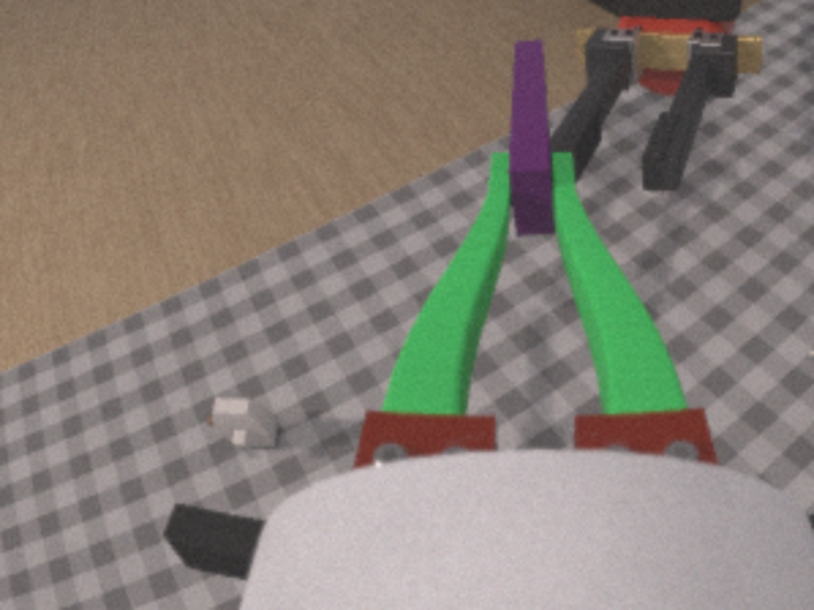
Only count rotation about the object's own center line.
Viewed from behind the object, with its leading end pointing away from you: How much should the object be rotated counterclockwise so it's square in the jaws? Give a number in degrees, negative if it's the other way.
-5
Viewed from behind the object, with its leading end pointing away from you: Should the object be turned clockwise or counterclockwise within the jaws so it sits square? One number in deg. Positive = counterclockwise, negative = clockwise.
-5
